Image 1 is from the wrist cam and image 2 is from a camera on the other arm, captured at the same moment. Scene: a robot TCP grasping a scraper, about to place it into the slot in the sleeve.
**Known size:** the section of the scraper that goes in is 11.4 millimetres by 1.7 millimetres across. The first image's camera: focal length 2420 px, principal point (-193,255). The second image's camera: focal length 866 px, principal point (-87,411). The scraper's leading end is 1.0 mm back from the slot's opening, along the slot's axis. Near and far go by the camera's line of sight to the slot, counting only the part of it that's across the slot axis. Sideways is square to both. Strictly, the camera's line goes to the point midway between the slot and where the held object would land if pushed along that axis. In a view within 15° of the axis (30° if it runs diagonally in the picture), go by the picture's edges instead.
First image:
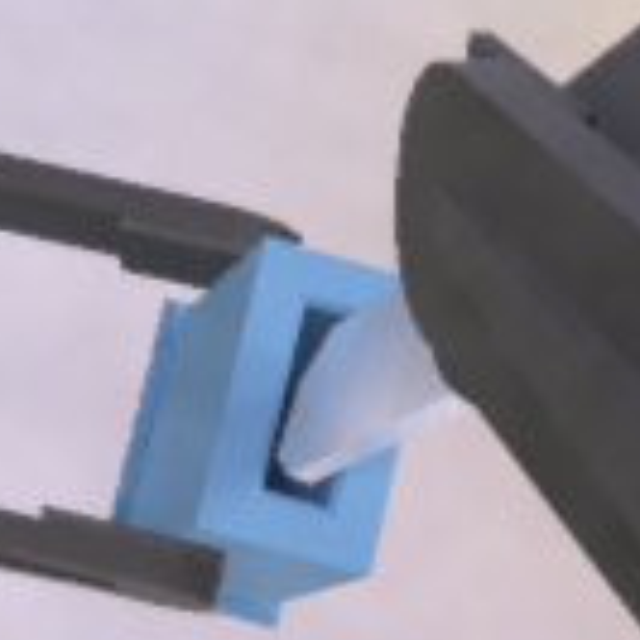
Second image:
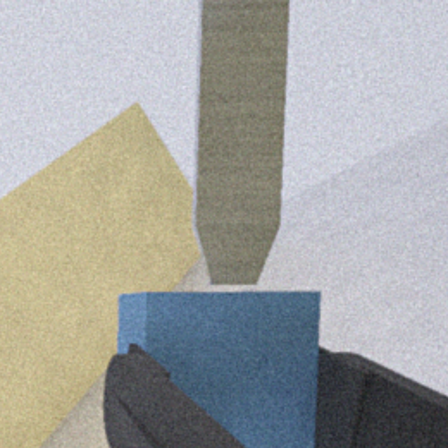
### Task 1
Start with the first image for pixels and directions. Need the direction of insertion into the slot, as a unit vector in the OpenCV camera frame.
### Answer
[-0.05, 0.21, 0.98]
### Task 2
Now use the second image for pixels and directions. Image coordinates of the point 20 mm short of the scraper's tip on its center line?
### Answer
(239,135)
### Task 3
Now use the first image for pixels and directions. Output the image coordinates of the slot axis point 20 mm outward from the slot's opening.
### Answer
(394,359)
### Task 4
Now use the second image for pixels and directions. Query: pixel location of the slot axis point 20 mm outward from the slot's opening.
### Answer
(219,144)
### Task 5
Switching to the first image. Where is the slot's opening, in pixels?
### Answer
(317,404)
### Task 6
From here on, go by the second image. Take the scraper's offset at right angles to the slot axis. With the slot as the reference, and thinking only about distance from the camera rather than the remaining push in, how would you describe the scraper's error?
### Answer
Closer to the camera than the target
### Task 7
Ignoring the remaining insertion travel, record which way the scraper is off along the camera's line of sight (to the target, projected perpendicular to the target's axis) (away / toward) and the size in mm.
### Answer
Toward, 0.8 mm
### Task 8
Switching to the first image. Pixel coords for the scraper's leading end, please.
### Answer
(294,421)
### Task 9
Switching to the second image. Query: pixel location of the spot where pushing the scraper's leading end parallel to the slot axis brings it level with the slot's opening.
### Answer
(233,292)
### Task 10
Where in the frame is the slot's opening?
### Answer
(214,292)
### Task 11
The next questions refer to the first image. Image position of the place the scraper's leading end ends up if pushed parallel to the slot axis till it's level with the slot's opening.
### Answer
(291,422)
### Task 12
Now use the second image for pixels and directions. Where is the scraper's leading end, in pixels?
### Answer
(233,285)
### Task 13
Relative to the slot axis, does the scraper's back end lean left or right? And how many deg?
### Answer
0.0 degrees
